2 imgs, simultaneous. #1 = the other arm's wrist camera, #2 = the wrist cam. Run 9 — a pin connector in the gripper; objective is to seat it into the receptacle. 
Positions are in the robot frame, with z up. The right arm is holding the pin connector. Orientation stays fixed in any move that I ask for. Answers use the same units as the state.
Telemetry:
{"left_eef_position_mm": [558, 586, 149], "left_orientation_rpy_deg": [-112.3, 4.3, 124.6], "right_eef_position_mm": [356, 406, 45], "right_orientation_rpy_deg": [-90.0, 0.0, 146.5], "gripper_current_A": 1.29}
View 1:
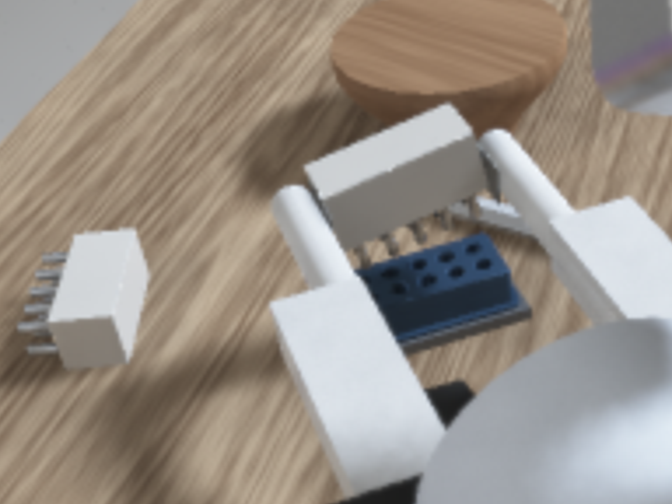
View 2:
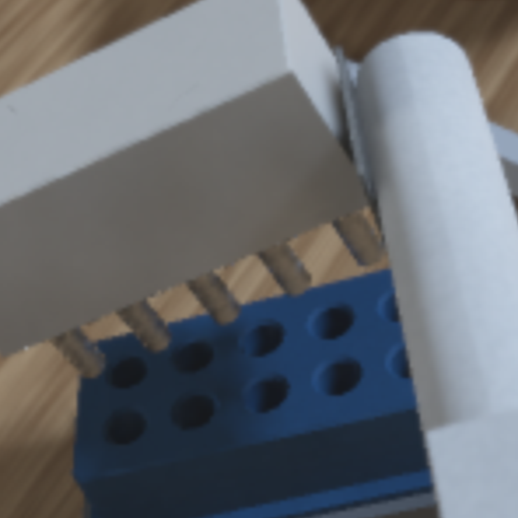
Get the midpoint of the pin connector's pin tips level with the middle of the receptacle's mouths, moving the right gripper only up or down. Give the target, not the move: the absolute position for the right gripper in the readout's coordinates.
[356, 406, 32]
